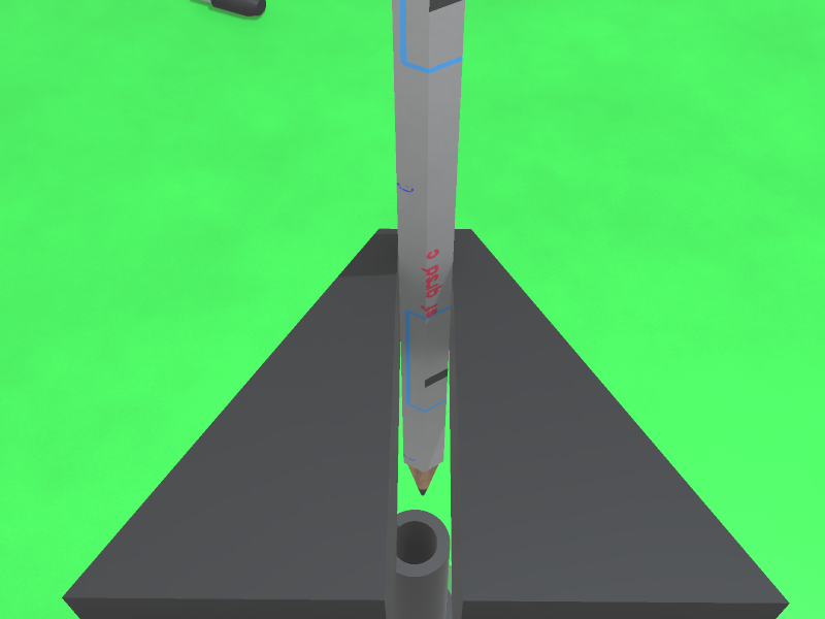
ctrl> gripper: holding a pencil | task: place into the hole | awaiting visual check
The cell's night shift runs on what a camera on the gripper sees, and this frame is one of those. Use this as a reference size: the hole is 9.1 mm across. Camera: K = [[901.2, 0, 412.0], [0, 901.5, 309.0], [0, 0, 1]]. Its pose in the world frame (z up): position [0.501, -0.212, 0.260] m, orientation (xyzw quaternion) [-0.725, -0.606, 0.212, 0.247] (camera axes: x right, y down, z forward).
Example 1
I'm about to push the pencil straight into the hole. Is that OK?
Not yet. Shift the pencil 2 mm left and 3 mm towards the camera. Then push it straight in.

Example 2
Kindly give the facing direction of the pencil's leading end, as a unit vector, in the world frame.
[0.00, 0.00, -1.00]

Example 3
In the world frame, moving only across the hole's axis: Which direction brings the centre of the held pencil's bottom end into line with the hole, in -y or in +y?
-y

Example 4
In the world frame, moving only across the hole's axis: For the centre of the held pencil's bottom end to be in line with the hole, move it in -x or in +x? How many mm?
+x, 3 mm

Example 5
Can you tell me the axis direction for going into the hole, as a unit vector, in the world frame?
[0.00, 0.00, -1.00]
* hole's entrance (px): [414, 542]
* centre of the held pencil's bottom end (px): [422, 493]
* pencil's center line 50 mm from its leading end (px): [424, 335]
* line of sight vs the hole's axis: 23.5°
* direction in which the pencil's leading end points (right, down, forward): [0.00, 0.62, 0.79]
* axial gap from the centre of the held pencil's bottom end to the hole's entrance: 15 mm
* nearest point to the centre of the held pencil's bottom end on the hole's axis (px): [414, 508]
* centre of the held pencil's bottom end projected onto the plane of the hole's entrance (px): [422, 528]
